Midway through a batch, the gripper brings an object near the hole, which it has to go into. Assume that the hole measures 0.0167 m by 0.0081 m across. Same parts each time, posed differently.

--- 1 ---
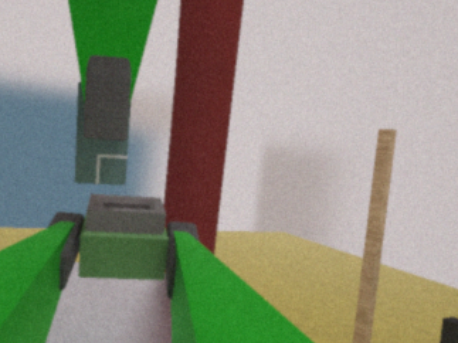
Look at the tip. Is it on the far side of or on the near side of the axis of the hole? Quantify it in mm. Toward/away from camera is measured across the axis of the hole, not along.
8.6 mm to the near side
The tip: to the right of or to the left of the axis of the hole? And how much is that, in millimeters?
9.2 mm left
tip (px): (100, 180)
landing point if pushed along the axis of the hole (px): (98, 209)

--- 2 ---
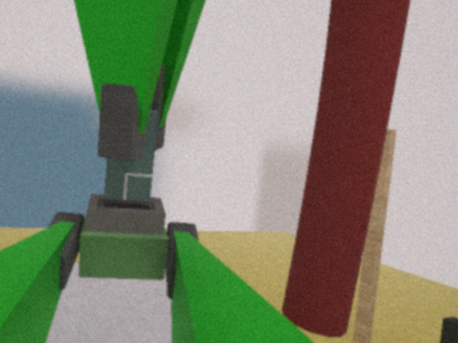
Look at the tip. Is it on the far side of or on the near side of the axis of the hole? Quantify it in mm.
0.0 mm
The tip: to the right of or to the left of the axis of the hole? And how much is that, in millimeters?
0.0 mm
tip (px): (126, 197)
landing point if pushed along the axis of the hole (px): (126, 203)

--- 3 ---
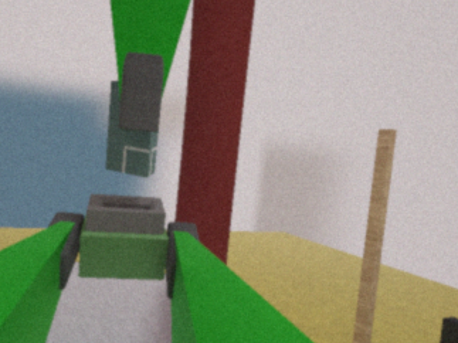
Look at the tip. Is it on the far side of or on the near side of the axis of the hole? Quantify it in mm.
2.9 mm to the far side
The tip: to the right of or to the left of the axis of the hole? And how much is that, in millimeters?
0.4 mm right
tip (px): (130, 171)
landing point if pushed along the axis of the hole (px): (127, 200)

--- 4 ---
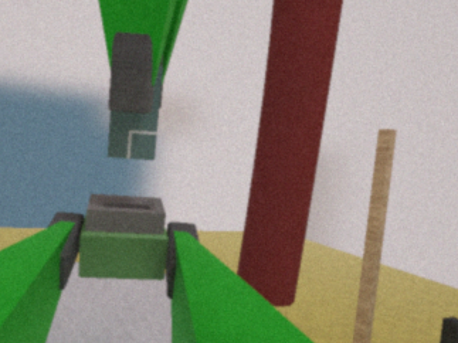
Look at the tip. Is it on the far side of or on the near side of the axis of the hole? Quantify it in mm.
0.1 mm to the far side
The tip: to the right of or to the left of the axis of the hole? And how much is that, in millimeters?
0.3 mm right
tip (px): (130, 156)
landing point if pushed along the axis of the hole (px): (127, 203)

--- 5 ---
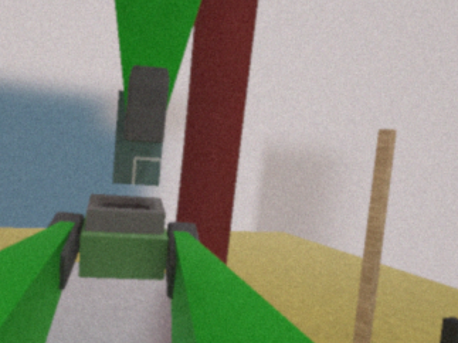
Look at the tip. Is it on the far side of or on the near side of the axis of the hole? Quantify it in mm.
0.3 mm to the near side
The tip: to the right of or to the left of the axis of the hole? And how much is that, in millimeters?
2.5 mm right
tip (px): (135, 182)
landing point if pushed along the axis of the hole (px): (133, 203)

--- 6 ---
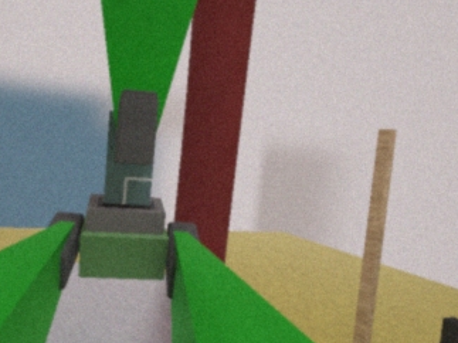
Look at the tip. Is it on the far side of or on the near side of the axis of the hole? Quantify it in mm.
0.0 mm
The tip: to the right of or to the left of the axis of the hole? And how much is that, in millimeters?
0.0 mm
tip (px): (126, 201)
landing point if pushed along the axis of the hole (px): (126, 203)

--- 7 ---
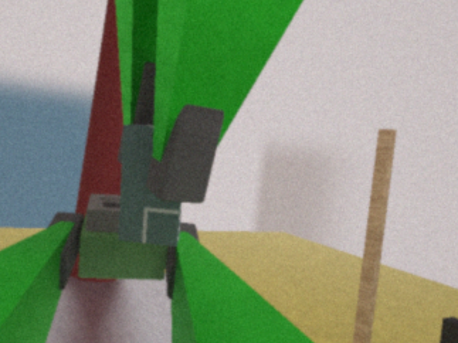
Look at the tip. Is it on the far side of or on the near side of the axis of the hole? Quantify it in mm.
31.4 mm to the near side
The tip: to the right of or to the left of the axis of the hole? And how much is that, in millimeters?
8.0 mm right
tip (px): (149, 239)
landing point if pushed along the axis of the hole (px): (149, 241)

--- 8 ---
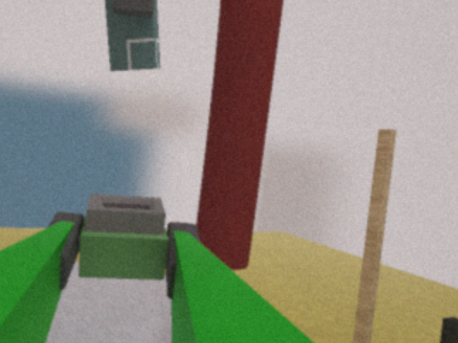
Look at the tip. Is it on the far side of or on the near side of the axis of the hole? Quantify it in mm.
4.9 mm to the far side
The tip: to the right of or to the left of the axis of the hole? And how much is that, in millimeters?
0.3 mm left
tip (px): (135, 70)
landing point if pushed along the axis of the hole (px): (125, 198)
